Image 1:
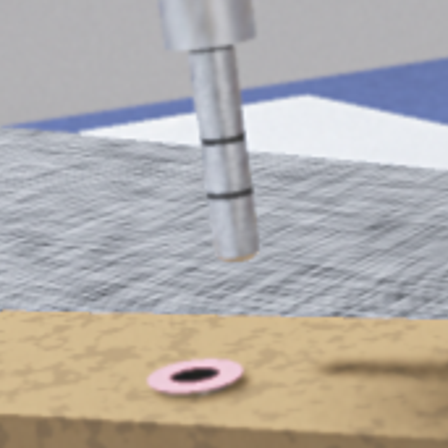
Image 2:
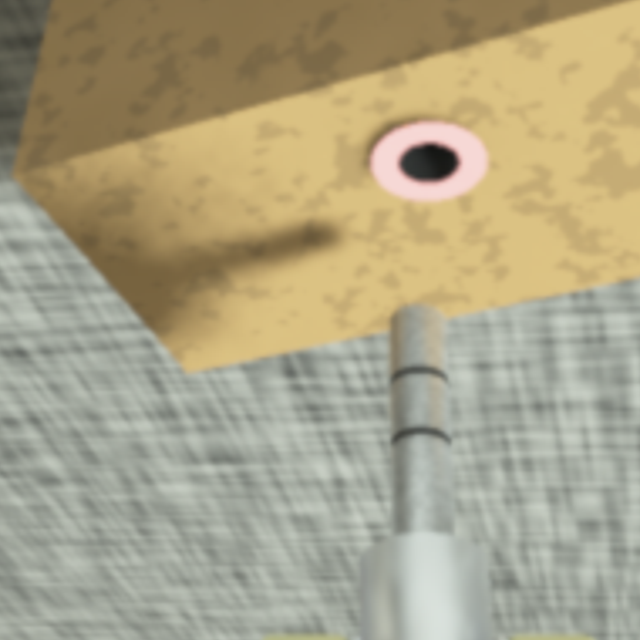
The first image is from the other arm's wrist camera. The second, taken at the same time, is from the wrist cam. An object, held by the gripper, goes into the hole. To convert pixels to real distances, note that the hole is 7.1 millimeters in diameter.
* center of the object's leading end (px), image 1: (238, 258)
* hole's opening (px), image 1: (194, 375)
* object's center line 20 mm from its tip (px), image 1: (220, 115)
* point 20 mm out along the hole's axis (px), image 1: (176, 233)
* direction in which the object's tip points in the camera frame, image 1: [0.13, 0.97, 0.22]
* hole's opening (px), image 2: (429, 162)
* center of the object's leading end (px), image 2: (417, 314)
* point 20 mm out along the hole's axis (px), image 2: (433, 306)
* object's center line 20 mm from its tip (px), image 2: (421, 471)
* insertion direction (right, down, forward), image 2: [0.04, -0.79, 0.61]
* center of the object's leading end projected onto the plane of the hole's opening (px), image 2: (415, 216)
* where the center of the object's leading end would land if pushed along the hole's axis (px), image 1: (250, 356)

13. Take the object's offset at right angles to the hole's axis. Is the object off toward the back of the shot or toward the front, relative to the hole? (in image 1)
Toward the back

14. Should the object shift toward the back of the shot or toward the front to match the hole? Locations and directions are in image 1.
Toward the front

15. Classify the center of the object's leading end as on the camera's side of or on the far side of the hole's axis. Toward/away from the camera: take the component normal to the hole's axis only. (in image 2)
far side

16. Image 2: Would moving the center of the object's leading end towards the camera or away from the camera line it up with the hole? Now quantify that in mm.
9.4 mm towards
